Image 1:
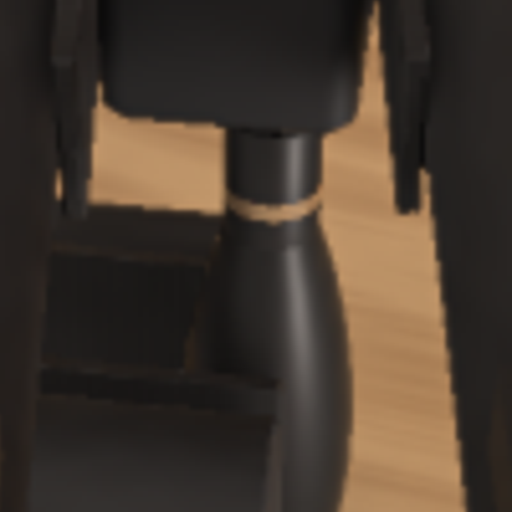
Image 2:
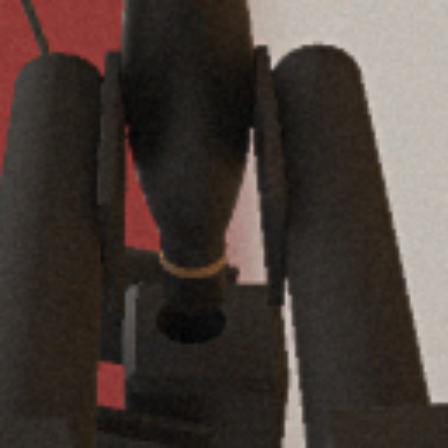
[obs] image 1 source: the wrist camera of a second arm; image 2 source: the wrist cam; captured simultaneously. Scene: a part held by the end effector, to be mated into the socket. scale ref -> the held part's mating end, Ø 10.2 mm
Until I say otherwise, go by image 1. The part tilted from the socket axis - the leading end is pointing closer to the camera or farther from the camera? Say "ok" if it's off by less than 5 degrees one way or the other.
ok
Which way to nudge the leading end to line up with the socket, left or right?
Left
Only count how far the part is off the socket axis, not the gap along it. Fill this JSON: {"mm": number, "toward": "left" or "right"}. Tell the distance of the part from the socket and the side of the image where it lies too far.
{"mm": 2, "toward": "right"}
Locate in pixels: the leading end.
(274, 112)
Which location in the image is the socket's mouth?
(257, 80)
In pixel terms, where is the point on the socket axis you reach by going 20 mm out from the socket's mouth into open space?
(255, 238)
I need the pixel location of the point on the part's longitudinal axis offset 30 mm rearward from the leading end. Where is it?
(268, 346)
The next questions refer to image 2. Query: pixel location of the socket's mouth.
(191, 319)
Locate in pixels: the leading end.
(195, 294)
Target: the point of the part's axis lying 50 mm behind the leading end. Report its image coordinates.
(186, 26)
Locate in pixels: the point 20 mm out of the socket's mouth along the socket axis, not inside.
(194, 224)
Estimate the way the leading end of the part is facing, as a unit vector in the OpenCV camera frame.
[0.03, 0.87, 0.49]
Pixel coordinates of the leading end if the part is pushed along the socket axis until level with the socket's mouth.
(194, 312)
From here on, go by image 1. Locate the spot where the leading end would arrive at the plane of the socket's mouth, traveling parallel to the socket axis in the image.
(274, 78)
